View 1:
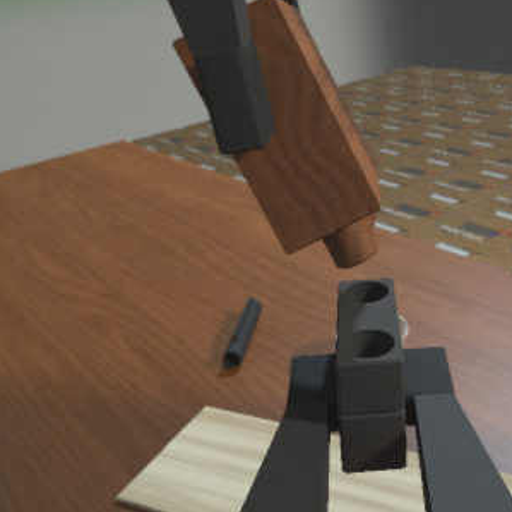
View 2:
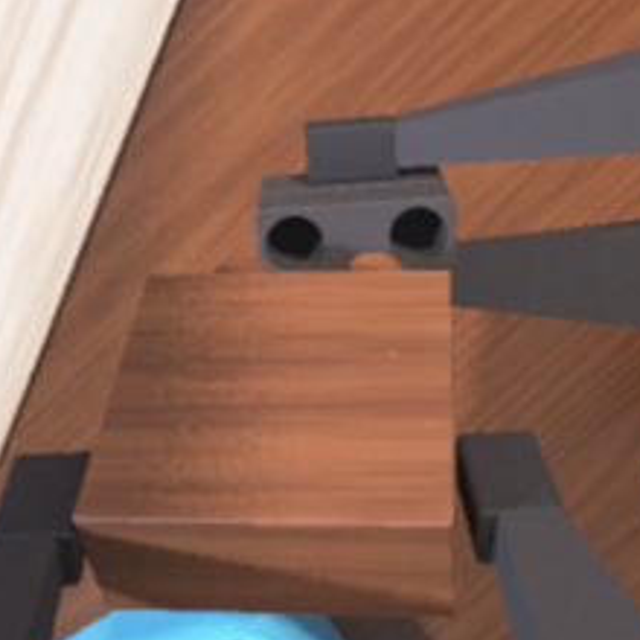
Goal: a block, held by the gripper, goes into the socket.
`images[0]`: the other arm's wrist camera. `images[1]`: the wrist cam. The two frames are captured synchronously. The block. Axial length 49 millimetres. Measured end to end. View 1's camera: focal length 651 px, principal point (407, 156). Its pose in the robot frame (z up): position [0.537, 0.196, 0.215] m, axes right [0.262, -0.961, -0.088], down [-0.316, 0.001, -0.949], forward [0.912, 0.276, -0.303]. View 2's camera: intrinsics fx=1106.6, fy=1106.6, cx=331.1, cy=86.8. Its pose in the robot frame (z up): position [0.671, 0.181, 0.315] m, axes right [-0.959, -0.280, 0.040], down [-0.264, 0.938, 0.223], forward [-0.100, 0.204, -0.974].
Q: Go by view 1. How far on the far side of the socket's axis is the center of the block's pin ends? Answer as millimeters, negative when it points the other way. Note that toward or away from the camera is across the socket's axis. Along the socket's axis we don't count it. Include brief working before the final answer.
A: View 1: tip at (359, 242), socket at (367, 315)
View 2: tip at (309, 273), socket at (356, 239)
Let g be the gap along the axis, d the offset away from view 1's camera, and s the offset to the right in view 1
s ≈ -0.9 mm
In view 1 it looks 14.5 mm out along the axis: 0.87 g + 0.5 d = 14.5
In view 2 it looks -7.7 mm across the axis (right is positive): -1.0 d + 0.05 s = -7.7
Solving: g = 12.3 mm, d = 7.7 mm
Answer: 7.7
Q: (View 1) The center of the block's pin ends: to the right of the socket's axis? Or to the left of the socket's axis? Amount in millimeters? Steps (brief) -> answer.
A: Tip at (359, 242), socket at (367, 315)
Gap along the axis ≈ 12.3 mm
Pushed straight in, it lands at (362, 297)
Its miss has a component of 4.4 px left
Scale that way ≈ 4.93 px/mm
Offset = 4.4 / 4.93 = 0.9 mm
Answer: Left, 0.9 mm
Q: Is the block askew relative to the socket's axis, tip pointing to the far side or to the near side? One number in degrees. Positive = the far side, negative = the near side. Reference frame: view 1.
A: -8
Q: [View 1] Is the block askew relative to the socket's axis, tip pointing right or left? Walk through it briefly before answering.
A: Tip at (359, 242)
30 mm back along its center line: (290, 110)
If it were straight, that would be at (352, 97)
The difference has a component of 63.4 px left
At about 5.2 px/mm, that's 63.4 / 5.2 = 12.2 mm
Its back end leans asin(12.2 / 30) = 24° that way, so its tip points right
Answer: Right
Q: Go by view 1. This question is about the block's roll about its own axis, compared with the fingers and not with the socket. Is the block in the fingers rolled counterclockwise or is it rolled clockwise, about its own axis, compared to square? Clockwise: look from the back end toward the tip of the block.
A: Counterclockwise
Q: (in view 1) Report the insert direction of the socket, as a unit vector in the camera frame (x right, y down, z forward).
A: [0.02, 0.96, 0.28]
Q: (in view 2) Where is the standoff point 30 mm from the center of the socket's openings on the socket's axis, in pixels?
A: (364, 306)
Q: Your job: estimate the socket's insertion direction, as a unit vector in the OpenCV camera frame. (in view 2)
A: [-0.01, -0.16, 0.99]
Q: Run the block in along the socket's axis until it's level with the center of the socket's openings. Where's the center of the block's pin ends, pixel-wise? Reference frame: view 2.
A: (309, 248)
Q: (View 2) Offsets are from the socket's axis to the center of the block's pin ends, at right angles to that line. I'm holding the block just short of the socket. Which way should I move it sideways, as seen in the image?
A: Right.
